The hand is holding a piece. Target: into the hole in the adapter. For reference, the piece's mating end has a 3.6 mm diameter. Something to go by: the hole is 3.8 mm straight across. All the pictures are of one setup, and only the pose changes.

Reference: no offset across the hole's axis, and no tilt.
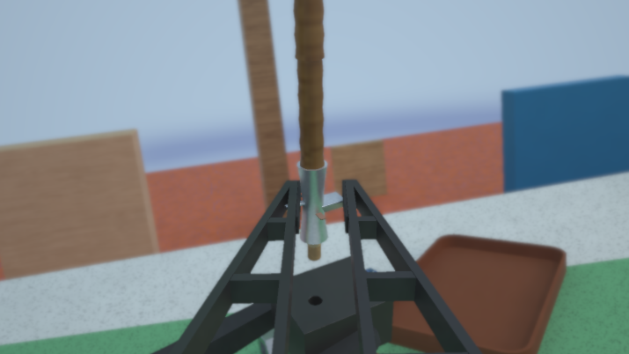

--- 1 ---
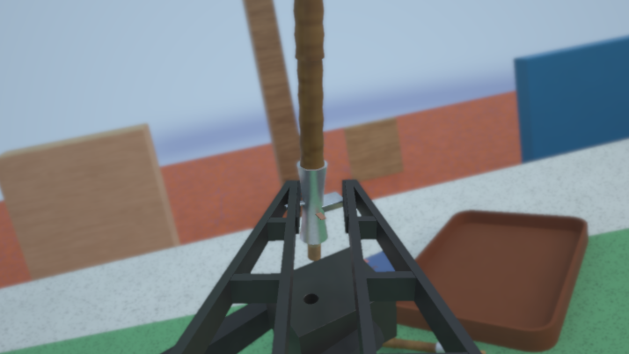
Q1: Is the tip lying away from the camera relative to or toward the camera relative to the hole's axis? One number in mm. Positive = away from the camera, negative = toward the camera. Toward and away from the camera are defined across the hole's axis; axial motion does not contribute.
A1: 8.0
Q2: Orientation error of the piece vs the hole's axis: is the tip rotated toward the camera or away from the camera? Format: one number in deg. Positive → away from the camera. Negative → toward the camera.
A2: -2
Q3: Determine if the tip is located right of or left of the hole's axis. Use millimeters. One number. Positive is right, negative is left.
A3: 2.2
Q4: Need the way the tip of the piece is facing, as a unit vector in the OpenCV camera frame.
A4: [0.01, 0.91, 0.42]

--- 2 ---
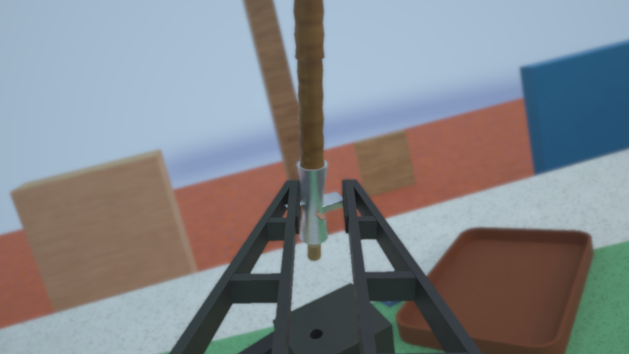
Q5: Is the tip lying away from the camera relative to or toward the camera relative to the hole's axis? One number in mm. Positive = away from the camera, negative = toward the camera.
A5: 0.3
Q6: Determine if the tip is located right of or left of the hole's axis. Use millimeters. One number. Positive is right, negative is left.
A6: 3.3
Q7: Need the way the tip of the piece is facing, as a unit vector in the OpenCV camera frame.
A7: [0.01, 0.91, 0.42]

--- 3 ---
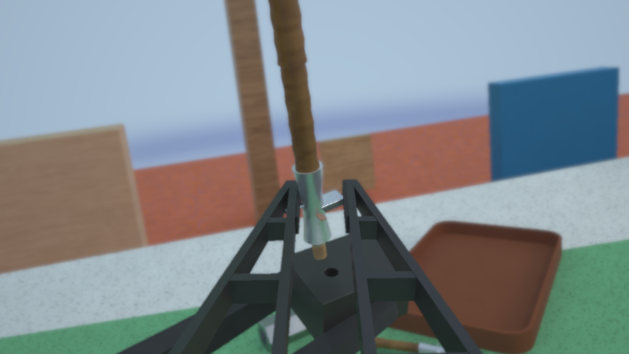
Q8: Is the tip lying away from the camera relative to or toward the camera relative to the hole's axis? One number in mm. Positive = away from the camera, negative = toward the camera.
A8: 0.0
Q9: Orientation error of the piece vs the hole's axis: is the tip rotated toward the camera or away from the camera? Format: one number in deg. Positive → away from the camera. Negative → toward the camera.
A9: 3
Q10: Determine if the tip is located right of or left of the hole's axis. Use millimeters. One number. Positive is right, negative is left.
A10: -3.0
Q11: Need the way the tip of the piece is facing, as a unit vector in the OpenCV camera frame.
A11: [0.11, 0.88, 0.46]

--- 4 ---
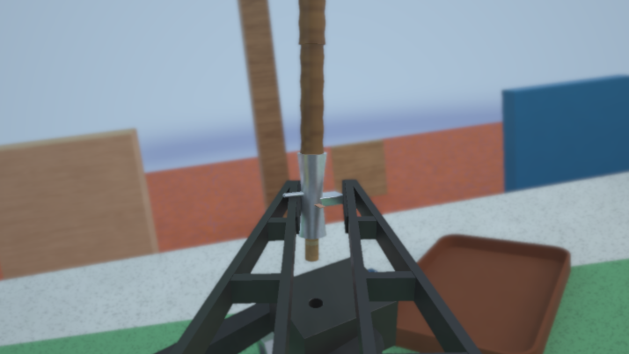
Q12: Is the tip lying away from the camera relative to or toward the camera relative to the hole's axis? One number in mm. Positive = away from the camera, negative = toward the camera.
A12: 1.0
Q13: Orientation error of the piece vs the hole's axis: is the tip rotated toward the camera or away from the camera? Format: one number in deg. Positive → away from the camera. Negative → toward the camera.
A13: -16
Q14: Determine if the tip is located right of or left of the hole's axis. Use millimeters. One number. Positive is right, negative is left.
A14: -0.7
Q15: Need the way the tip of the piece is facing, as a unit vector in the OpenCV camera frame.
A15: [0.00, 0.99, 0.14]

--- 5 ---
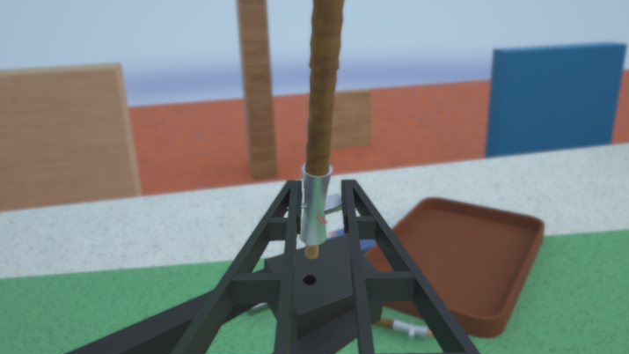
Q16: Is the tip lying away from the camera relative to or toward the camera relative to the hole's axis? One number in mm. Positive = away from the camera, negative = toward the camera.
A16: 0.0
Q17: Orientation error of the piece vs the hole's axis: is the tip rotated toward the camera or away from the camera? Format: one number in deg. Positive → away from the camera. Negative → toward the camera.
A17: 0
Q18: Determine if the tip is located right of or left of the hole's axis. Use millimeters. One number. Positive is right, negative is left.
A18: 0.0
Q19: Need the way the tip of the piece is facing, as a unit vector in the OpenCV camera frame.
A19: [-0.06, 0.86, 0.51]

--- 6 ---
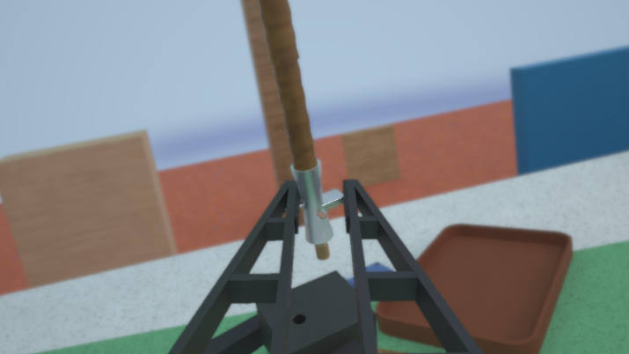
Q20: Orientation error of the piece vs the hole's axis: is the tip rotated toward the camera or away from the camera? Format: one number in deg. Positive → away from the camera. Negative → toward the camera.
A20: -1
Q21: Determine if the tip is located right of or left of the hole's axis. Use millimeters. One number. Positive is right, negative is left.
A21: 8.5
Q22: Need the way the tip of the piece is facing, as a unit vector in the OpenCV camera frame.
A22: [0.16, 0.89, 0.42]

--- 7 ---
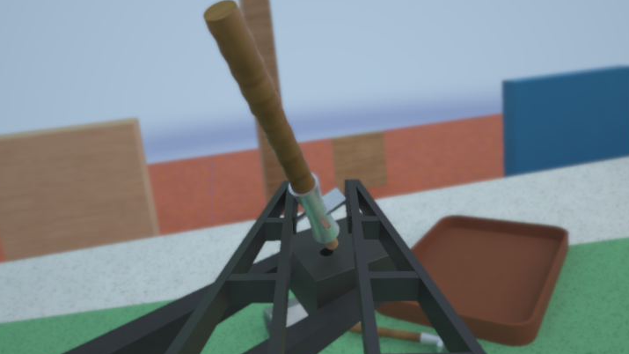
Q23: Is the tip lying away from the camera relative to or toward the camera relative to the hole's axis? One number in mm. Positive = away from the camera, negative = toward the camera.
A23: -0.1
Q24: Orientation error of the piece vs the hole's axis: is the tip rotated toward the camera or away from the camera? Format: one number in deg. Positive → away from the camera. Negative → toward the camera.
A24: 22
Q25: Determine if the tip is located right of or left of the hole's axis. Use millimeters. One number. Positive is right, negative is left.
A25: 1.6
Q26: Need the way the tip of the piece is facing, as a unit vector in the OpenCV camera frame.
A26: [0.27, 0.65, 0.71]
